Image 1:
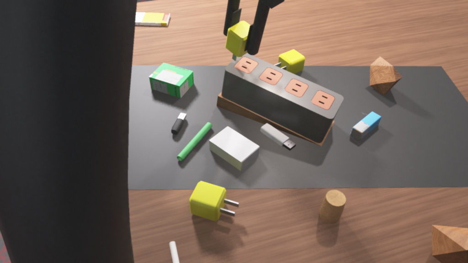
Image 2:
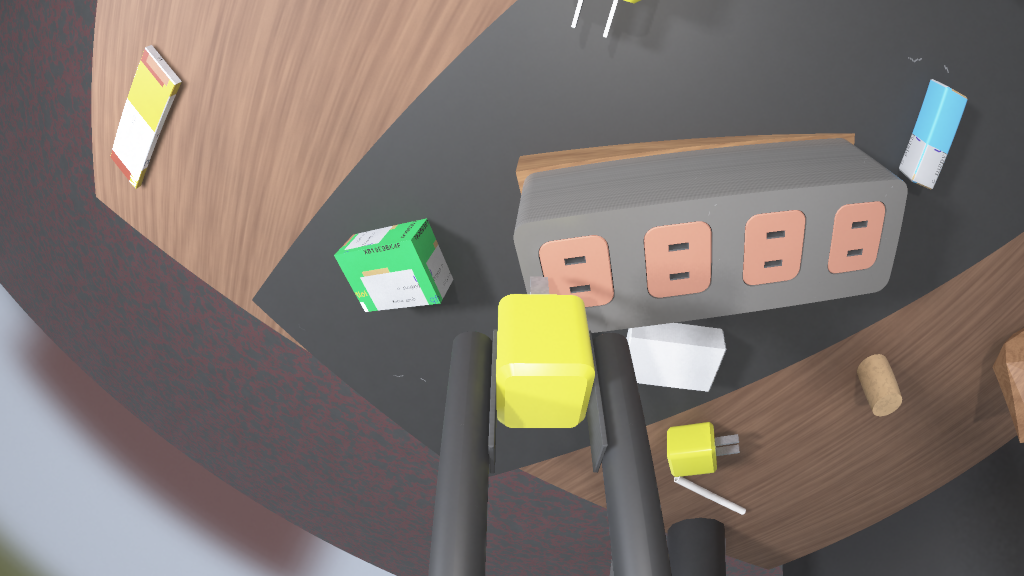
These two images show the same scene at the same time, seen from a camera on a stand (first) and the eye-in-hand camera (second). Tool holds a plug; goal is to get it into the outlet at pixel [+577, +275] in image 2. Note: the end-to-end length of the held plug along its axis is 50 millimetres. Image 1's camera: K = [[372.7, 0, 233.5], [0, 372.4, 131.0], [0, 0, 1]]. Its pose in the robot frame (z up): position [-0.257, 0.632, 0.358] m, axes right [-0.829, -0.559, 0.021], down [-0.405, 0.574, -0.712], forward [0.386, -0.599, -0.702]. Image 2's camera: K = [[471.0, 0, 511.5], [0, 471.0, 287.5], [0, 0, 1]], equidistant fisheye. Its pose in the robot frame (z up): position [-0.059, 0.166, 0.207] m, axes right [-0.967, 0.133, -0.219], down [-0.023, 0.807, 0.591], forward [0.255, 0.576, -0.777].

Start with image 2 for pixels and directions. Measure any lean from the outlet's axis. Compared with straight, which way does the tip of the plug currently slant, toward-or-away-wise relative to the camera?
Toward the camera

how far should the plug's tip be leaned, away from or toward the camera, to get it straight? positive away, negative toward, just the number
+5°

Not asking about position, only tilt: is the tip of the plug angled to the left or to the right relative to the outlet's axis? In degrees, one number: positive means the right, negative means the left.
-5

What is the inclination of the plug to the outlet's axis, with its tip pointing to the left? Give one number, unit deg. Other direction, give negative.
+5

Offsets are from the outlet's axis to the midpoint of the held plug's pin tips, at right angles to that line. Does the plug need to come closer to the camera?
Yes.

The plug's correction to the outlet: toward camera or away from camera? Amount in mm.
Toward camera, 3.8 mm.

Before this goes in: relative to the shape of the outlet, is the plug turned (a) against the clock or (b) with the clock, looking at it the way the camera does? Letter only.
b

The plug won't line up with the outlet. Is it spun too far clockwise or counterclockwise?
It's spun 14° too far clockwise.
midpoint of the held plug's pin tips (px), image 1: [237, 57]
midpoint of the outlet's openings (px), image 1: [246, 64]
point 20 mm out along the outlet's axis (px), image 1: [248, 52]
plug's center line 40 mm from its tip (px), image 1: [241, 35]
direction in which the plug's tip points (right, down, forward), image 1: [-0.14, 0.56, 0.82]
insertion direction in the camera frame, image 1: [-0.13, 0.66, 0.74]
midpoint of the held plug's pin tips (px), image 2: [537, 291]
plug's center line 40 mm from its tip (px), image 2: [542, 377]
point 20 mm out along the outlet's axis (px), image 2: [578, 308]
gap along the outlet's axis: 5.4 mm
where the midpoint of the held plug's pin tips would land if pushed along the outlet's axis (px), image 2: [538, 282]
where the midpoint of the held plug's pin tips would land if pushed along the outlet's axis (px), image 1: [236, 60]

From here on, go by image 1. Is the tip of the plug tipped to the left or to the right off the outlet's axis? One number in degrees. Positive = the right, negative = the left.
-1

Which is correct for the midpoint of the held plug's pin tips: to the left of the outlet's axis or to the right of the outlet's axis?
left

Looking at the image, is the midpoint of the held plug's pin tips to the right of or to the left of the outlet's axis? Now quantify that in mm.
left, 14.2 mm
